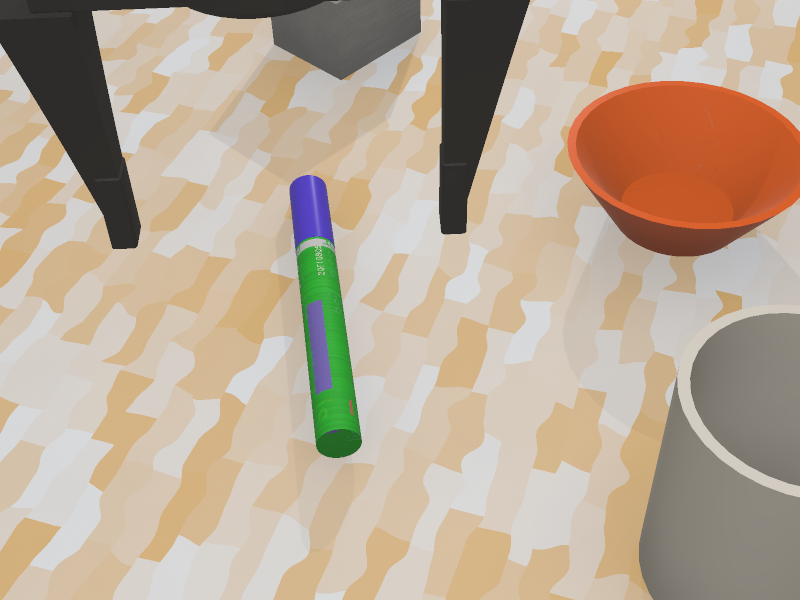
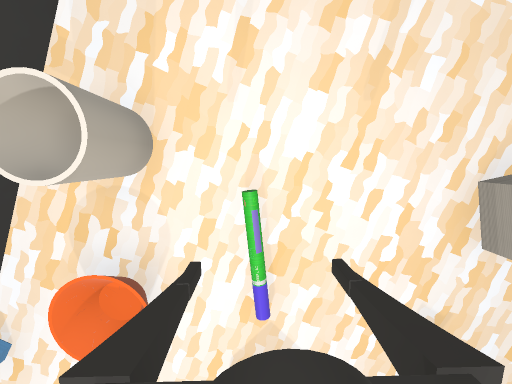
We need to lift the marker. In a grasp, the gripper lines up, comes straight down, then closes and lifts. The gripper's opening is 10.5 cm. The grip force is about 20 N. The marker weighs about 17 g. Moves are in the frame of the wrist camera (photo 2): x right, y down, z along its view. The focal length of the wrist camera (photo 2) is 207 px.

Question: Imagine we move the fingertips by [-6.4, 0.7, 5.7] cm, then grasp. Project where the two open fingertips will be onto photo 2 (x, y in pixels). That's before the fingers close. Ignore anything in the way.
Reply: [155, 254] and [253, 253]

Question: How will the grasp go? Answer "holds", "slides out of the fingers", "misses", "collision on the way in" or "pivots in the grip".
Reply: collision on the way in

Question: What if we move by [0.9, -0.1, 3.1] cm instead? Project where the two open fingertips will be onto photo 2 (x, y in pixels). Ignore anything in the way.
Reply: [219, 255] and [328, 253]

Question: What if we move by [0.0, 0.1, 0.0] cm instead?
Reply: [201, 269] and [331, 267]

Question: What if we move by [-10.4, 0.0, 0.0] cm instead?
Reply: [71, 268] and [202, 265]

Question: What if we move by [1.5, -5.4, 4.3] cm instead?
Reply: [227, 199] and [331, 198]
